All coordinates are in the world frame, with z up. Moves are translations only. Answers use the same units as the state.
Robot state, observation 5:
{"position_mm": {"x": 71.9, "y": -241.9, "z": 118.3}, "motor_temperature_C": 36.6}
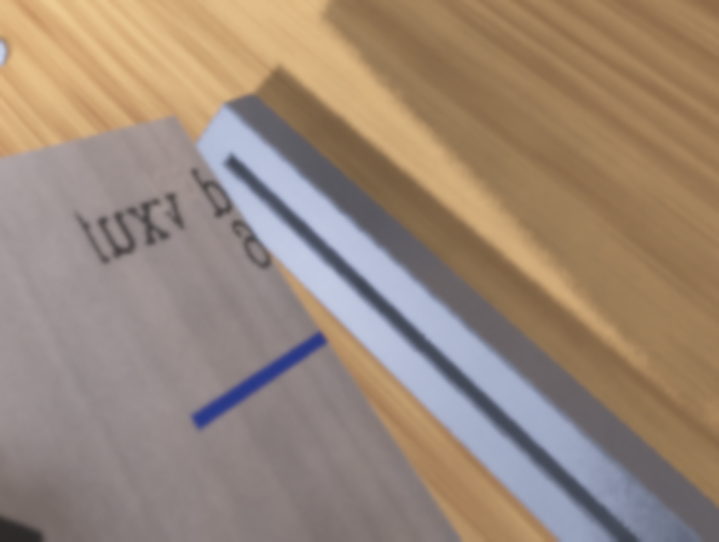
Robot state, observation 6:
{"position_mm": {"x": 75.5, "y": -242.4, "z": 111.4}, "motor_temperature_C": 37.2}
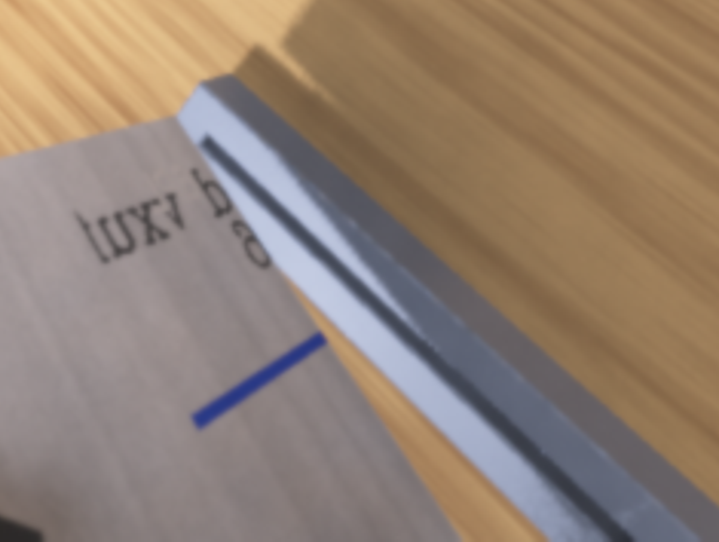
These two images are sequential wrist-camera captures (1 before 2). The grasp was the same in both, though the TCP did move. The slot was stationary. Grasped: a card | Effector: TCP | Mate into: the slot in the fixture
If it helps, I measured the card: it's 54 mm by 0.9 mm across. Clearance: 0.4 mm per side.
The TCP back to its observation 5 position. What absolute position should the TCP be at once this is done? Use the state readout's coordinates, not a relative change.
{"x": 71.9, "y": -241.9, "z": 118.3}

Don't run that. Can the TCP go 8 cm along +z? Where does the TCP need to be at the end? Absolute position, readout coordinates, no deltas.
{"x": 75.5, "y": -242.4, "z": 191.4}
